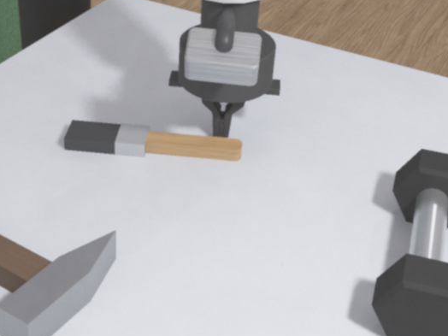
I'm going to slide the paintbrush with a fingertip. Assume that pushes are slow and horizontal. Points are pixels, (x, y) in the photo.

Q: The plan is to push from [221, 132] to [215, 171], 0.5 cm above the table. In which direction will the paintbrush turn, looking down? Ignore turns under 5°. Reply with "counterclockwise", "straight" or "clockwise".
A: clockwise
